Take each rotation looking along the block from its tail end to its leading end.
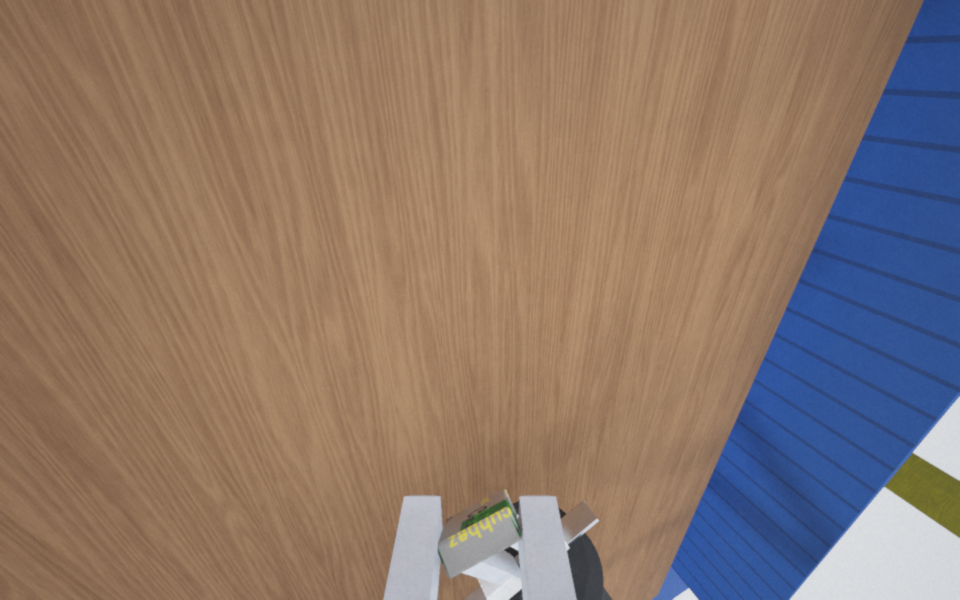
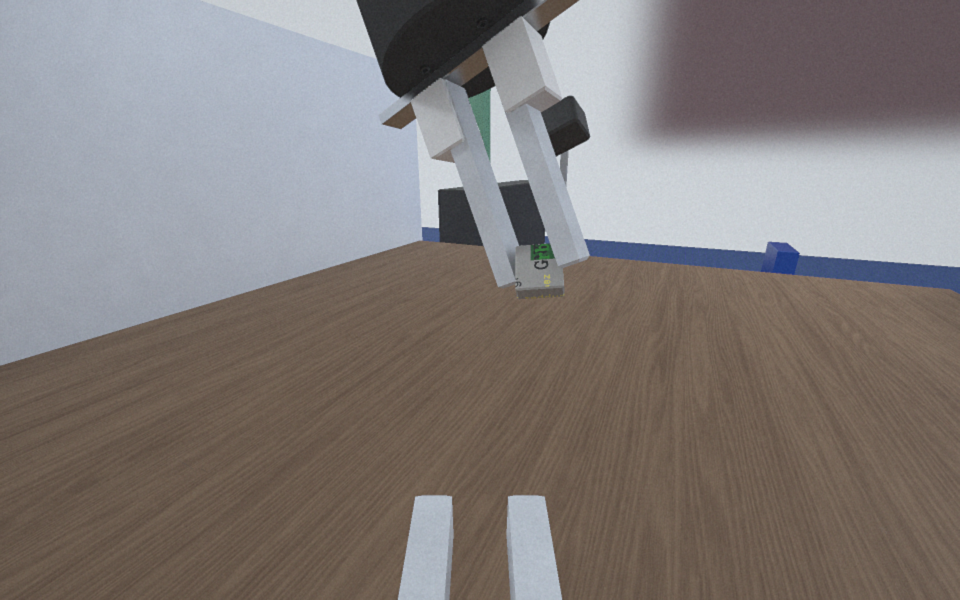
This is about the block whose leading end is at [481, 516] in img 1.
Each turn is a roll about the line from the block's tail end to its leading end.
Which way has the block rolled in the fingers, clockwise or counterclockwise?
counterclockwise

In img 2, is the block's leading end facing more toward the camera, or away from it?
toward

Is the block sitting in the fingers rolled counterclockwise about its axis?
yes
